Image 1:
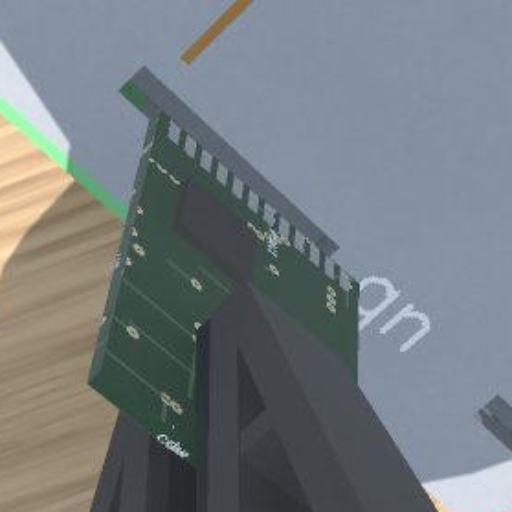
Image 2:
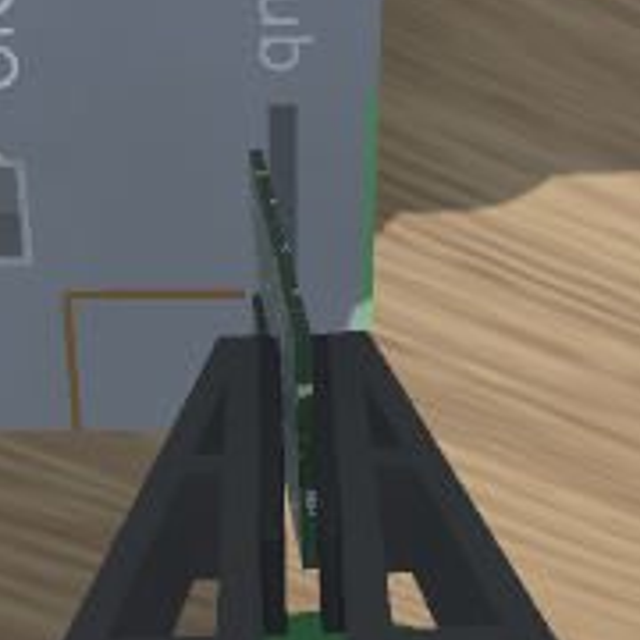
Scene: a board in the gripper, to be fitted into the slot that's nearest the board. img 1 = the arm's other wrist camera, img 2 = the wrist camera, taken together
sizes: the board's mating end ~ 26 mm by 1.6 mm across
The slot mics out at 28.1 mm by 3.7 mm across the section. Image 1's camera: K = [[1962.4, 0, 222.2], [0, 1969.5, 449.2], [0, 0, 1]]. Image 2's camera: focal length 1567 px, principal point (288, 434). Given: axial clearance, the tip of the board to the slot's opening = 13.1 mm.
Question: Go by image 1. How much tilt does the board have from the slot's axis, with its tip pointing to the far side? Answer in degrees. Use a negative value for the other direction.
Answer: -3
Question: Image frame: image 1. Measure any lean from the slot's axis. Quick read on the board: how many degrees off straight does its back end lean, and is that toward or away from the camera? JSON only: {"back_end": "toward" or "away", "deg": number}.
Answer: {"back_end": "away", "deg": 3}
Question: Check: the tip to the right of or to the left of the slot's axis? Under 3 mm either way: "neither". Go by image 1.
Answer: neither
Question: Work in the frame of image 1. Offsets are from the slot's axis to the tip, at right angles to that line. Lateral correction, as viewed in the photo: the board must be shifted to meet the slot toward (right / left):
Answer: Left
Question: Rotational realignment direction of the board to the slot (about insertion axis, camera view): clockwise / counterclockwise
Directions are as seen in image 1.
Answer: clockwise
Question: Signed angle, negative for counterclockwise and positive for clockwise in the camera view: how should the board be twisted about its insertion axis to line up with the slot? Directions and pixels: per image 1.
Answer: 2°
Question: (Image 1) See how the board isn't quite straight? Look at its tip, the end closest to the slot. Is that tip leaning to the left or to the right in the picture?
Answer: Right
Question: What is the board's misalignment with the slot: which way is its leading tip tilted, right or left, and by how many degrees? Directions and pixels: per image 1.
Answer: Right, 5 degrees
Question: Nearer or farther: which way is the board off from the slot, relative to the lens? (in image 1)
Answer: Nearer
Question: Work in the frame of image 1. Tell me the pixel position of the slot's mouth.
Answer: (231, 170)
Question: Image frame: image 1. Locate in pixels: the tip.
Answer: (256, 203)
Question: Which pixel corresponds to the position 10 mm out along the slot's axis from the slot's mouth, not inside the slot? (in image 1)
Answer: (233, 209)
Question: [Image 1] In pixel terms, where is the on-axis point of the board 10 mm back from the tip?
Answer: (250, 251)
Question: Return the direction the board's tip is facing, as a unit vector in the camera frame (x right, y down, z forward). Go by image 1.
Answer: [0.07, -0.55, 0.83]
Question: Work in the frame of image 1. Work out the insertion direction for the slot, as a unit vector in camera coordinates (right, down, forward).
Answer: [-0.01, -0.50, 0.87]
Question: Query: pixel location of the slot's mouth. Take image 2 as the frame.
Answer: (282, 212)
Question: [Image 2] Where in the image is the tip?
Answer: (259, 252)
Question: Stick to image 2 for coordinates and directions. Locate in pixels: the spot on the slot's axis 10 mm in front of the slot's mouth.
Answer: (283, 243)
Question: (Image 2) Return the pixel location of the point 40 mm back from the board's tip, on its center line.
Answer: (298, 419)
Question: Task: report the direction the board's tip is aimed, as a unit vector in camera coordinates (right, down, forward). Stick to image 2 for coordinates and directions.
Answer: [-0.11, -0.51, 0.85]
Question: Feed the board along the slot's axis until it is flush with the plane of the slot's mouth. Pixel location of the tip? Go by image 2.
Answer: (259, 211)
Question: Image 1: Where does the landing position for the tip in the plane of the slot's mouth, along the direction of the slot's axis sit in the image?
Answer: (252, 152)
